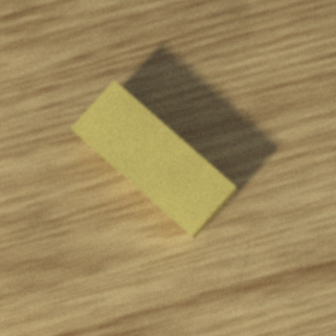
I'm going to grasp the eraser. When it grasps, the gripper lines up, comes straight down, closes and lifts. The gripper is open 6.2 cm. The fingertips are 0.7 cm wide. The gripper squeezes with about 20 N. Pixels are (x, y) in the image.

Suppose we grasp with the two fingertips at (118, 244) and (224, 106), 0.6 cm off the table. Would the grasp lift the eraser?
Yes
